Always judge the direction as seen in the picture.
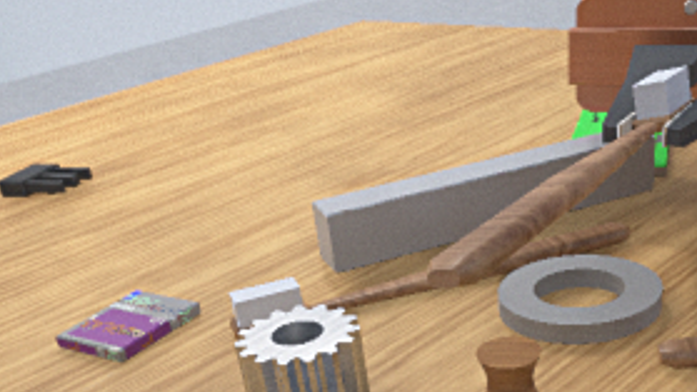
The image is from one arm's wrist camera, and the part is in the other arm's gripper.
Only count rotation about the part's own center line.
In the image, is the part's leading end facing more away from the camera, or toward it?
toward
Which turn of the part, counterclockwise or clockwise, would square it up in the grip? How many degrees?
clockwise, 11°
